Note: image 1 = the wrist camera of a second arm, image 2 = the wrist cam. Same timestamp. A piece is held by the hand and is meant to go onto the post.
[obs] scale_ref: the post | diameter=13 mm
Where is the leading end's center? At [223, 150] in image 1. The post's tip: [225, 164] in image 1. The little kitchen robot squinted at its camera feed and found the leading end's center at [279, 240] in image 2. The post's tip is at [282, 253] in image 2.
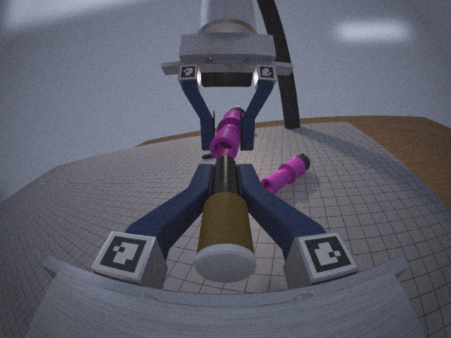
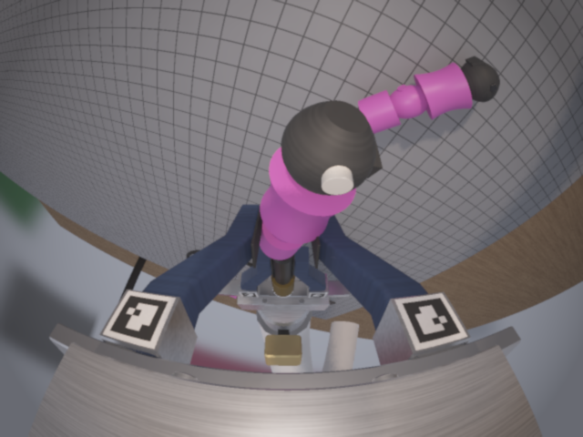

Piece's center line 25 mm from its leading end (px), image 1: [229, 135]
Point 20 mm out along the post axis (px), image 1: [225, 152]
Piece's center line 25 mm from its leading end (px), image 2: [289, 220]
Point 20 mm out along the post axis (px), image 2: [282, 236]
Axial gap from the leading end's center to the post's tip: 20 mm
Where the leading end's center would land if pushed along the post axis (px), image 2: [279, 256]
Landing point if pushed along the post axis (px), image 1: [222, 161]
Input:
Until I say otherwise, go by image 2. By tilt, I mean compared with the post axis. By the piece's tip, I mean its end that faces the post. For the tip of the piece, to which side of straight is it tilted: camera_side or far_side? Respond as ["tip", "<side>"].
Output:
["tip", "far_side"]
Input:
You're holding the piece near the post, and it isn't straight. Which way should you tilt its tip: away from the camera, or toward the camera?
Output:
toward
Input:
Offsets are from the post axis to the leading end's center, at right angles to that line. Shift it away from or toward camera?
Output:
Away
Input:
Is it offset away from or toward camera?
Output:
Toward
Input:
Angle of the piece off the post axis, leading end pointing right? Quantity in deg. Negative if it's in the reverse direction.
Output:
-11
